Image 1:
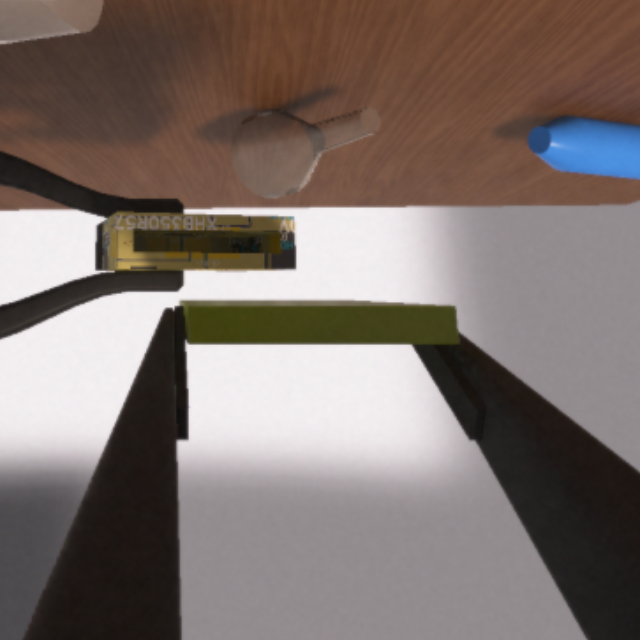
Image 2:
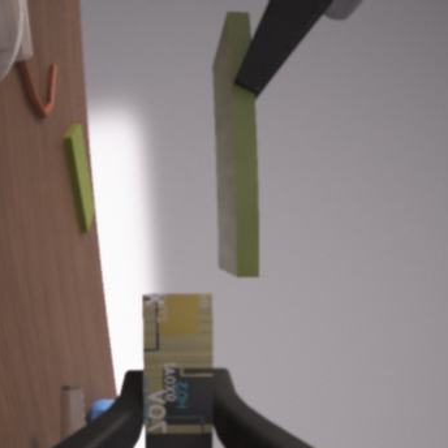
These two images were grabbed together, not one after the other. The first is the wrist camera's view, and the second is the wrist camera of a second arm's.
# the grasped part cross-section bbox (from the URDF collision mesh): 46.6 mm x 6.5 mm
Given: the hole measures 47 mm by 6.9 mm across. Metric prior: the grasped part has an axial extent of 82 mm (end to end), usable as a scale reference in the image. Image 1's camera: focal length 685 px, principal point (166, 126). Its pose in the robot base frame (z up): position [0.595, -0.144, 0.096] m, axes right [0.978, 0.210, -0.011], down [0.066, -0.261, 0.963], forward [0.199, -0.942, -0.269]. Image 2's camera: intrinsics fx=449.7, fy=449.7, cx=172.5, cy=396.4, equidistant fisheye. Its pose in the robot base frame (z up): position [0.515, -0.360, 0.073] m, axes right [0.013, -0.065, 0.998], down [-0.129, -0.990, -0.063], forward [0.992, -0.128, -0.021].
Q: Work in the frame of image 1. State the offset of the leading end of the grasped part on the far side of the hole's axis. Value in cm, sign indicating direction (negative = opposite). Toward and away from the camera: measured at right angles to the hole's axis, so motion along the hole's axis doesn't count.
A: 1.19

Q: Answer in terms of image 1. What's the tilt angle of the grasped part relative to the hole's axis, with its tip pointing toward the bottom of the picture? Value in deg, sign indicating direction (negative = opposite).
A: 1

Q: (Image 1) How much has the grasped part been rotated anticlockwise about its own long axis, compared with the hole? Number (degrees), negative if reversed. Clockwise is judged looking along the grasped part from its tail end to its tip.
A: 0

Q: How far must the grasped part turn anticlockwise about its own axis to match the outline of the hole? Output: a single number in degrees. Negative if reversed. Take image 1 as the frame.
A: 0

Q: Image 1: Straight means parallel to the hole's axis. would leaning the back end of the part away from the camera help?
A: yes

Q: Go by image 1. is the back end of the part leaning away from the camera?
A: no

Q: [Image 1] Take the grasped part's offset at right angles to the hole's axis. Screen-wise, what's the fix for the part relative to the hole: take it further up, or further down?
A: Take it further up on the screen.

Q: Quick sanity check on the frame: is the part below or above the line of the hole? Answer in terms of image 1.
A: Below

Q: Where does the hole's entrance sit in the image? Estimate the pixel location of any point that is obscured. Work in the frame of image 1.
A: (208, 241)

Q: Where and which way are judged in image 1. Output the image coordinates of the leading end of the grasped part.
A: (260, 310)

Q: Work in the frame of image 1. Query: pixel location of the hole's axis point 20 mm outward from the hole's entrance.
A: (227, 238)

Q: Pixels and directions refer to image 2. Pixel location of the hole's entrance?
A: (175, 302)

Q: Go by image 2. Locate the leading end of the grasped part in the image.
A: (235, 272)

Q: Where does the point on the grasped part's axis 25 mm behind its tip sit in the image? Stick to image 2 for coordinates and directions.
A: (234, 197)

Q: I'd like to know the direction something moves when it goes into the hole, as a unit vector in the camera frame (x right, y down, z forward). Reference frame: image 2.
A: [0.01, 0.99, 0.13]

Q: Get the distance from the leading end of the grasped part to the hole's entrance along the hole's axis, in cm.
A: 1.12 cm

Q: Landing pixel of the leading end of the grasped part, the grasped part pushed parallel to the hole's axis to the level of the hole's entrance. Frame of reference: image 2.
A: (236, 305)

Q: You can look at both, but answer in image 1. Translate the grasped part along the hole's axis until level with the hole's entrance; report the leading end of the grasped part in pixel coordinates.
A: (247, 309)
